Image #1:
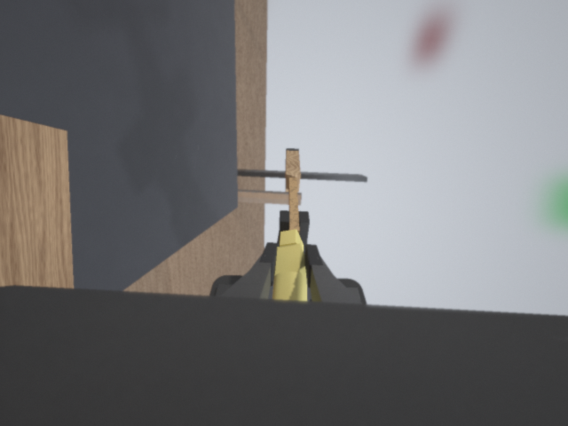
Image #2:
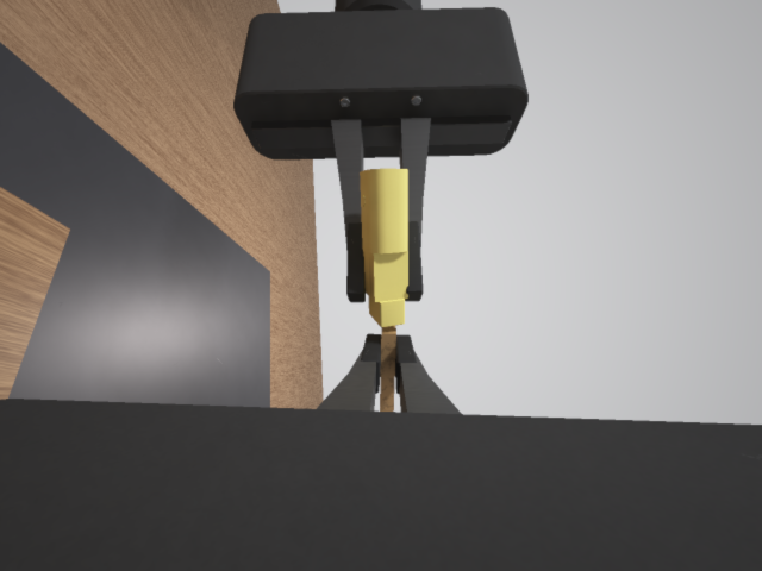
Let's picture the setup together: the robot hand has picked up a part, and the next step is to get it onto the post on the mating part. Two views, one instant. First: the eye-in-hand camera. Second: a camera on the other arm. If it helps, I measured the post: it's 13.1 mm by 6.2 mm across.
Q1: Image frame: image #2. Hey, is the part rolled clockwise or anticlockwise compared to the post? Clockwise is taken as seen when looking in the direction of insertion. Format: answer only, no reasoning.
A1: anticlockwise
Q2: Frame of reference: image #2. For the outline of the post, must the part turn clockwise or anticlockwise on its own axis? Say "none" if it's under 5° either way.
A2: clockwise
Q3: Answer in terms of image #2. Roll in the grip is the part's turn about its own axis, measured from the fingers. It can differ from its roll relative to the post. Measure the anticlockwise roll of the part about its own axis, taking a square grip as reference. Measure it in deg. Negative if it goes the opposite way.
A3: 18
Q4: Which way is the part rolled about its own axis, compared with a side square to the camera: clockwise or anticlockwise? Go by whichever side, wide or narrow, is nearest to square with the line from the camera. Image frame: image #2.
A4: anticlockwise
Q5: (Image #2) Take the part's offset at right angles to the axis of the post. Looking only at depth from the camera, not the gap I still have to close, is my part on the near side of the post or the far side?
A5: It's on the far side.
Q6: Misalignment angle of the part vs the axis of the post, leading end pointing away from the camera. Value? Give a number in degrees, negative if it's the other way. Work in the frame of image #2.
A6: 1
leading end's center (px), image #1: [292, 238]
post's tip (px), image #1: [294, 237]
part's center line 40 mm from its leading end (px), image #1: [290, 297]
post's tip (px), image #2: [388, 327]
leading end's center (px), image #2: [386, 318]
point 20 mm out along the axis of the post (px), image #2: [390, 282]
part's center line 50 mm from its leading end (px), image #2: [383, 199]
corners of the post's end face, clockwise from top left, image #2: [382, 322], [395, 322], [396, 333], [381, 333]
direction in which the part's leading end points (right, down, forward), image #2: [0.02, 0.96, 0.27]
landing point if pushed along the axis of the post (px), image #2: [385, 325]
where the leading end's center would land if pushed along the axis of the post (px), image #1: [292, 234]
